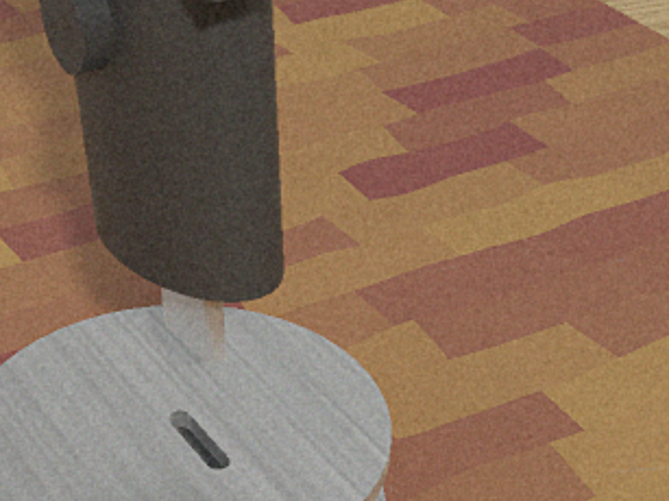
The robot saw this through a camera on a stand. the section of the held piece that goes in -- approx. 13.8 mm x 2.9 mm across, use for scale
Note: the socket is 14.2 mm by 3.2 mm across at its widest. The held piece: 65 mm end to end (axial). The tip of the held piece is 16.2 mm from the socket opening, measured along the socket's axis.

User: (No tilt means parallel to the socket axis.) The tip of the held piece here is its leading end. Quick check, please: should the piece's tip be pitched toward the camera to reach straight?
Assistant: No

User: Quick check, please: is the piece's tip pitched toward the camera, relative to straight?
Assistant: Yes

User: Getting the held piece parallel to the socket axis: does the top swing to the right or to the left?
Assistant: Right

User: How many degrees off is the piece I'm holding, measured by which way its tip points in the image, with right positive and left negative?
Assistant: 3°

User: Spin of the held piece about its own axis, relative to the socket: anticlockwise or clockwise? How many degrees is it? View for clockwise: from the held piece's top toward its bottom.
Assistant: 0°
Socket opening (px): (198,439)
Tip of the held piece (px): (195,341)
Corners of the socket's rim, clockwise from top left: (163,415), (184,408), (234,463), (212,471)
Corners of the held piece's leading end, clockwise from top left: (163,324), (181,318), (229,358), (210,365)
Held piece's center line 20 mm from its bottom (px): (182,197)
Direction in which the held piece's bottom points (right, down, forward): [0.06, 0.81, 0.58]
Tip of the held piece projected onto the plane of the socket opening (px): (199,439)
